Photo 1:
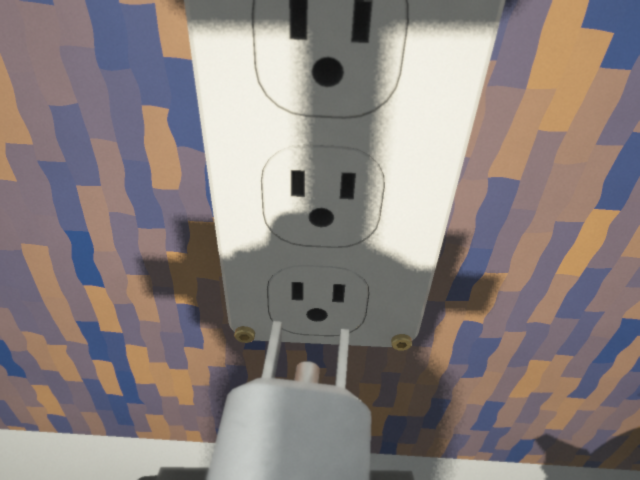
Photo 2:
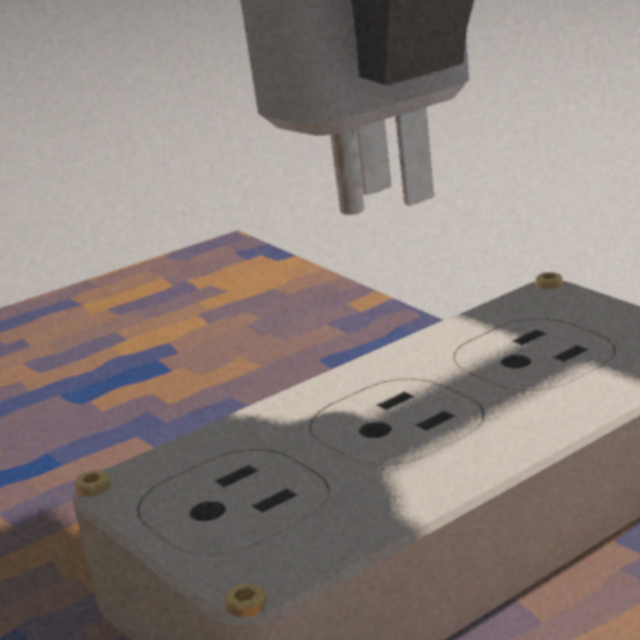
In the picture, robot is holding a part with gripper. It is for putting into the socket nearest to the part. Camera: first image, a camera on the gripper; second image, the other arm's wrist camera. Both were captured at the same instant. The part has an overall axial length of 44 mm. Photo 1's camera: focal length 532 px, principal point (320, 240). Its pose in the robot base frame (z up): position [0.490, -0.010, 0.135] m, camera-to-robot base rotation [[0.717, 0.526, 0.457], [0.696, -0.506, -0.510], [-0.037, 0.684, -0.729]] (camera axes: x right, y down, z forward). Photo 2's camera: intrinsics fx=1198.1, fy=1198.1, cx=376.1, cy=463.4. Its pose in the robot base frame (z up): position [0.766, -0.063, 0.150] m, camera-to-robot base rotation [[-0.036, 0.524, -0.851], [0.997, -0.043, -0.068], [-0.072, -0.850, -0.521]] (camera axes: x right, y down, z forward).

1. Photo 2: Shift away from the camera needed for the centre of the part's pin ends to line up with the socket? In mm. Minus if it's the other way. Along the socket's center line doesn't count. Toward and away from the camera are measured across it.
-0.5

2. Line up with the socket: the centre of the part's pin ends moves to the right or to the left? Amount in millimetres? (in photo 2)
0.8 mm right

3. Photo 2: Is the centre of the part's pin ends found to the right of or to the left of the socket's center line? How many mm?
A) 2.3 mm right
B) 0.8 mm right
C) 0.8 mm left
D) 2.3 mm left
C

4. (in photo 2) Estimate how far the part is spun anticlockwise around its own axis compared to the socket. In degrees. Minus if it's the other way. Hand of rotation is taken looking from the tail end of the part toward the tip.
-1.5

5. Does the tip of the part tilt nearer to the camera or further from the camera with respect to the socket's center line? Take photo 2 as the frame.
nearer

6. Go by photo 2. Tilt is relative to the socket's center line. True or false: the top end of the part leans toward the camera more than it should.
False
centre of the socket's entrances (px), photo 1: (322, 200)
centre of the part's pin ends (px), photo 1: (309, 349)
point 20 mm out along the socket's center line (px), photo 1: (319, 254)
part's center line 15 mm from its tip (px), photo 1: (300, 420)
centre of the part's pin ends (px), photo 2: (377, 203)
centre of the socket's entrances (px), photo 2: (396, 419)
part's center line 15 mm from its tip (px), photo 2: (368, 123)
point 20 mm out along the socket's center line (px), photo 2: (390, 332)
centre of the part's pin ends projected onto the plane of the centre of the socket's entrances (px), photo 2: (393, 418)
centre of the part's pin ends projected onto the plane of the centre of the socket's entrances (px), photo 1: (318, 201)
